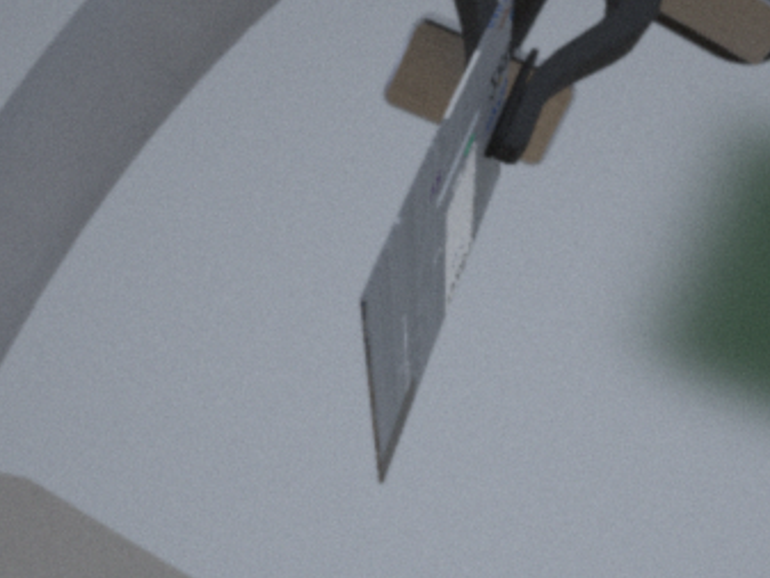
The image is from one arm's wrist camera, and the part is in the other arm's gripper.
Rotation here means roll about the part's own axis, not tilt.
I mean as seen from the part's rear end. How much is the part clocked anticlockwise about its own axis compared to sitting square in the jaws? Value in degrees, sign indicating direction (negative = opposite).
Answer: -20
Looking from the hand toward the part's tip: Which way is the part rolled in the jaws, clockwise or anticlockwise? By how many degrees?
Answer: 20 deg clockwise
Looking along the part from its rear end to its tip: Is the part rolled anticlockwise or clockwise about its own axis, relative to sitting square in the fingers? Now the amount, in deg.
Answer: 20 deg clockwise
